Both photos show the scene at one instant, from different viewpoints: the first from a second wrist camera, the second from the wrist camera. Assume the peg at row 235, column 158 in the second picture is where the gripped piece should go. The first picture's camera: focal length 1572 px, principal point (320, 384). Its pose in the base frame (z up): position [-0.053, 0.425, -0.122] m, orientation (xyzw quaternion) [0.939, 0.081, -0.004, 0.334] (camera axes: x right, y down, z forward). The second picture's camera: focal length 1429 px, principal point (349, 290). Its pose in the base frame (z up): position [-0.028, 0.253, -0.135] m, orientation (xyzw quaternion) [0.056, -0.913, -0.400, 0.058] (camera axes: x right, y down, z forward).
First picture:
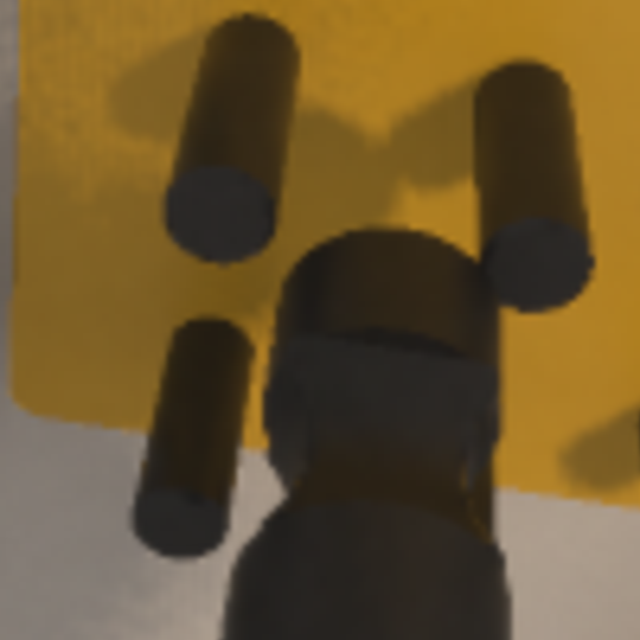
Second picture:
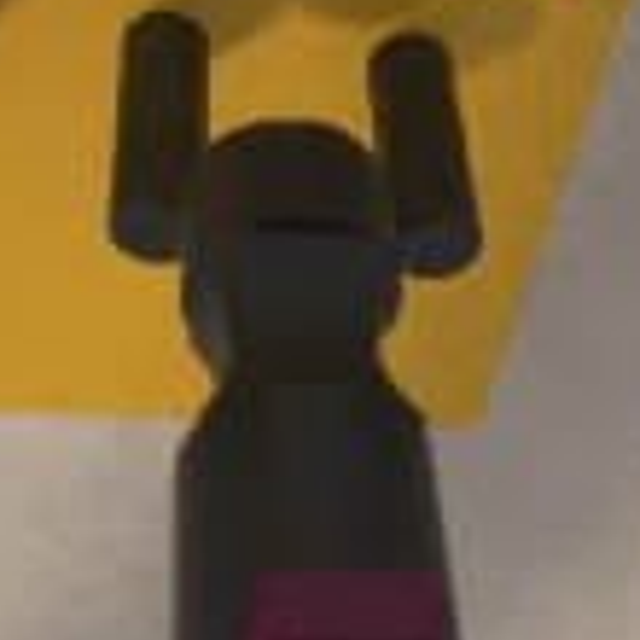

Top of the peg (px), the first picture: (536, 272)
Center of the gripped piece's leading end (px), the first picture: (388, 315)
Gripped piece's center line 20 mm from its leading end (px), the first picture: (377, 479)
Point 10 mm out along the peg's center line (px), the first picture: (541, 344)
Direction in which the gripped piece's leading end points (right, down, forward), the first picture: [0.08, -0.66, 0.74]
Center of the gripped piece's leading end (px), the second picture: (285, 198)
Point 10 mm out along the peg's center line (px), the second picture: (155, 313)
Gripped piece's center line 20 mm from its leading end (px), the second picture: (296, 355)
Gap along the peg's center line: 0.6 mm
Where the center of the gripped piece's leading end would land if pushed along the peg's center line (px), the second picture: (285, 194)
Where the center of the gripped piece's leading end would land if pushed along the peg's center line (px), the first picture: (389, 311)
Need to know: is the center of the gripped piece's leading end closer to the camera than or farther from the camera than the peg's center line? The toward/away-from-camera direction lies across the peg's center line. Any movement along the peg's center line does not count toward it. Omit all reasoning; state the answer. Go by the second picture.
Closer
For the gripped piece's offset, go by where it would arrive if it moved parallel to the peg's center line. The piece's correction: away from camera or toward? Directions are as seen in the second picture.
Away from the camera.
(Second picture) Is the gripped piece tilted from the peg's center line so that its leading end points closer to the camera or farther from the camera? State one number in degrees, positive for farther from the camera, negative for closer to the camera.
3
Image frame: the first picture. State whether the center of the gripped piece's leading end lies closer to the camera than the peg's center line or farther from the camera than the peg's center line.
Farther
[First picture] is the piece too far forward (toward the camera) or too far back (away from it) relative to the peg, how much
too far back, 3.9 mm
